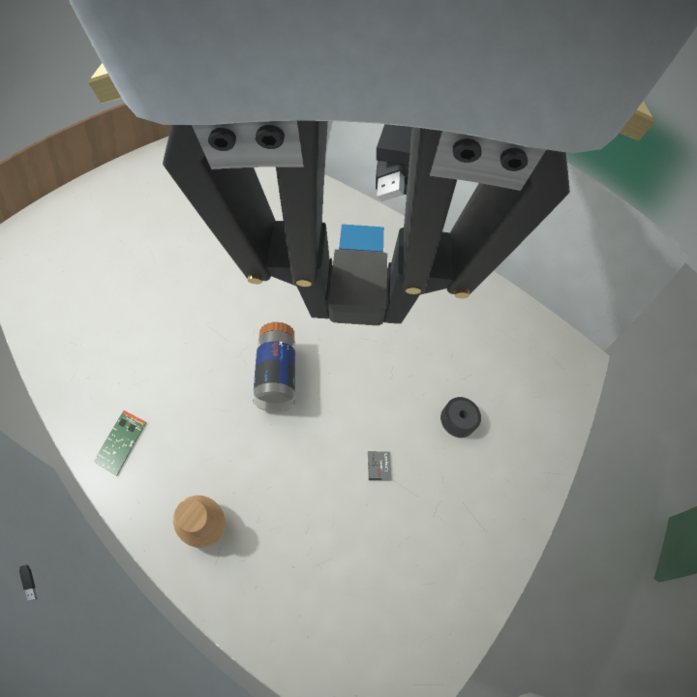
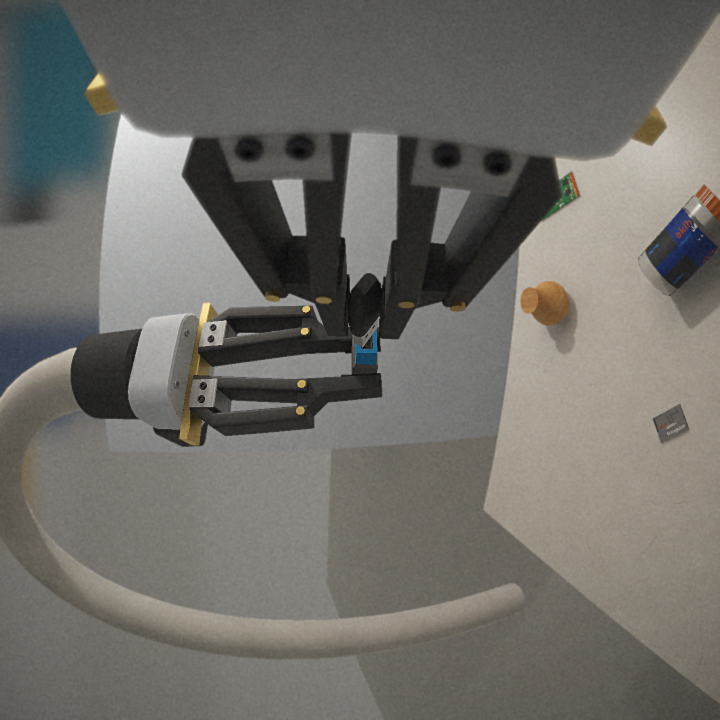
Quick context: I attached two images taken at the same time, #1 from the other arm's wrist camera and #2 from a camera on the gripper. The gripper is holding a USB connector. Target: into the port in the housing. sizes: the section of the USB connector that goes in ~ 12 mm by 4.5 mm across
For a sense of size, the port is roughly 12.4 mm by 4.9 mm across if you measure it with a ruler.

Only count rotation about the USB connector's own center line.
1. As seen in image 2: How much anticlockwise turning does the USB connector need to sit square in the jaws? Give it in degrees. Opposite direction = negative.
32
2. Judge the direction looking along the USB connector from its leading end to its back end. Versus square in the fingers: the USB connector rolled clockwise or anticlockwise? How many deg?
Anticlockwise, 32 degrees
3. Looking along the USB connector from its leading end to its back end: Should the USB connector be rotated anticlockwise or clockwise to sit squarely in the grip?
Clockwise
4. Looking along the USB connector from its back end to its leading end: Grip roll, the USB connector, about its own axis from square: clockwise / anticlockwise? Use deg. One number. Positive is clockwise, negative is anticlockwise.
32
